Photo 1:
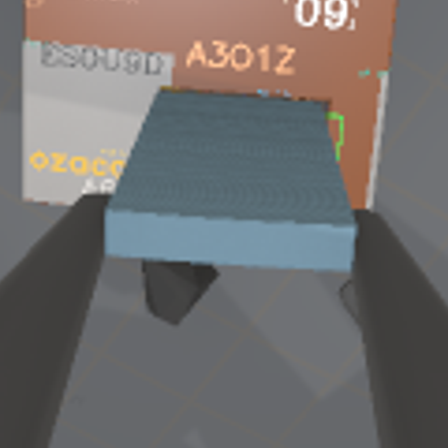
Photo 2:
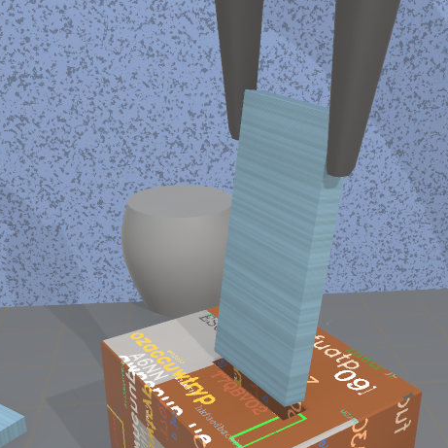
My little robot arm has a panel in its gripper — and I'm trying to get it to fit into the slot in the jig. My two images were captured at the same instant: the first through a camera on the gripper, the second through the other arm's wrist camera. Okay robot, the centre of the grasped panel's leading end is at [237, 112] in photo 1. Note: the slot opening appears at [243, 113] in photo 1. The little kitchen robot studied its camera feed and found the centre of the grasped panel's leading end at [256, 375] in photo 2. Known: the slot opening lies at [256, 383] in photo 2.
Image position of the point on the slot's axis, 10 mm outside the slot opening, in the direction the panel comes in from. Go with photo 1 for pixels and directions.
[241, 133]
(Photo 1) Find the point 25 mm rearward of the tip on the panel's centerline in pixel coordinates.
[235, 149]
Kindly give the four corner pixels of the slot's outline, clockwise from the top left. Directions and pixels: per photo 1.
[160, 88], [329, 101], [325, 136], [158, 123]
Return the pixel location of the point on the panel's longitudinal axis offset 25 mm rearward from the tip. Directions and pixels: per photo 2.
[270, 282]
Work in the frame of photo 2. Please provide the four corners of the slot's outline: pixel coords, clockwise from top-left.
[211, 360], [233, 352], [307, 408], [283, 419]
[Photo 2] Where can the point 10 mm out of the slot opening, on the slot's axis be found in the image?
[257, 348]
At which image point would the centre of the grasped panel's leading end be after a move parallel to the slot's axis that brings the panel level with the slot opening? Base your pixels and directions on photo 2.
[256, 380]
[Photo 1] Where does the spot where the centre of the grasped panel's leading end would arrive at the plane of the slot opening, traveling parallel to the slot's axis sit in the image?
[238, 109]
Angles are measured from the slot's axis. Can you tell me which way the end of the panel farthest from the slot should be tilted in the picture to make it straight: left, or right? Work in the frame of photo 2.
Left
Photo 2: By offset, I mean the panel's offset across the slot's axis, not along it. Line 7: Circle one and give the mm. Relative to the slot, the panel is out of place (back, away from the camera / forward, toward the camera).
Back, away from the camera, 1 mm
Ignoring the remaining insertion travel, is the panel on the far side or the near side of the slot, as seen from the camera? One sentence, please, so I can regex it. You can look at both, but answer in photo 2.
It is on the far side.
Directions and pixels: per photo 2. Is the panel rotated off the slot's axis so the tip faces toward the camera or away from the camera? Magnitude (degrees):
4° toward
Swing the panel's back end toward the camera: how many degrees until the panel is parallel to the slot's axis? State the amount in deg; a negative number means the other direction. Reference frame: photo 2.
+4
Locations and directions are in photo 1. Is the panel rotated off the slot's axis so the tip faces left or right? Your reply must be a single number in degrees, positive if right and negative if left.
-1
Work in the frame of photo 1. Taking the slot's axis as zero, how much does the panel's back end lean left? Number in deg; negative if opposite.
-1
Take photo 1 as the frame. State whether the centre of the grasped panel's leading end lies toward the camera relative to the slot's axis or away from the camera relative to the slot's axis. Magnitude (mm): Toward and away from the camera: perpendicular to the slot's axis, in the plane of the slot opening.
1 mm toward
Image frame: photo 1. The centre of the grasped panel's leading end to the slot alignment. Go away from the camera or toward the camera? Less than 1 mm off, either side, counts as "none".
none
